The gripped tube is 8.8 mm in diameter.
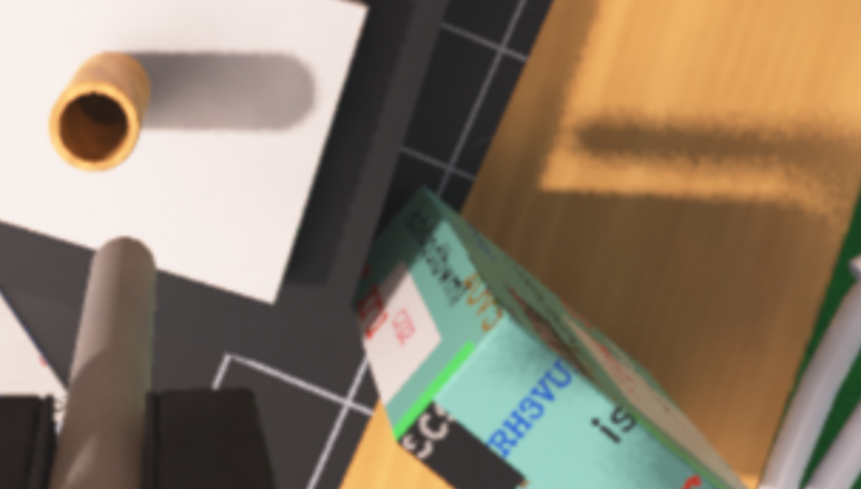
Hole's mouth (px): [93, 127]
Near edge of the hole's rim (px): [104, 93]
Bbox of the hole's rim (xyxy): [58, 91, 129, 162]

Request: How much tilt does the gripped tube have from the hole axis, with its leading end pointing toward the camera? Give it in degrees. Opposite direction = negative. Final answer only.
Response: +2

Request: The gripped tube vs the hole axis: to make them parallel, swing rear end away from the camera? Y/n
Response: No

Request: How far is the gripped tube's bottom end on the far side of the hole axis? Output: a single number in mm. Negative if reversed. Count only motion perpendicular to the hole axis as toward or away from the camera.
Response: +14.8

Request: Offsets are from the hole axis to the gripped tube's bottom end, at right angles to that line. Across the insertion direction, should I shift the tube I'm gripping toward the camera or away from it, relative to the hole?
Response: I should shift it toward the camera.
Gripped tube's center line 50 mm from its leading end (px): [101, 456]
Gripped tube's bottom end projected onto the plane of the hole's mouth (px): [129, 242]

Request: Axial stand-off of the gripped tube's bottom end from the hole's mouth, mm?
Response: Can't tell exactly from nearly end-on: roughly 2 to 21 mm. A side view would help.
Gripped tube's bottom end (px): [124, 267]
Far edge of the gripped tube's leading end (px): [114, 296]
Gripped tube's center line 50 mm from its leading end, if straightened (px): [88, 434]
